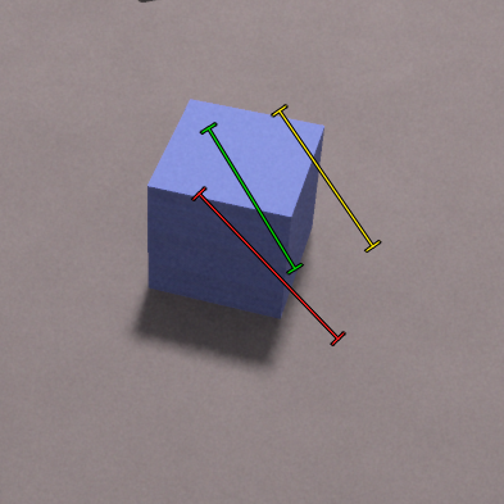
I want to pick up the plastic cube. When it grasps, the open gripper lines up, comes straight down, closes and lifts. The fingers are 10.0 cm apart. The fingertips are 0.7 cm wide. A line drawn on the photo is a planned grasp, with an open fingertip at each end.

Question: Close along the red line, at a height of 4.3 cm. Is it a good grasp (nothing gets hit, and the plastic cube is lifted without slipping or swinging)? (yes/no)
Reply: no
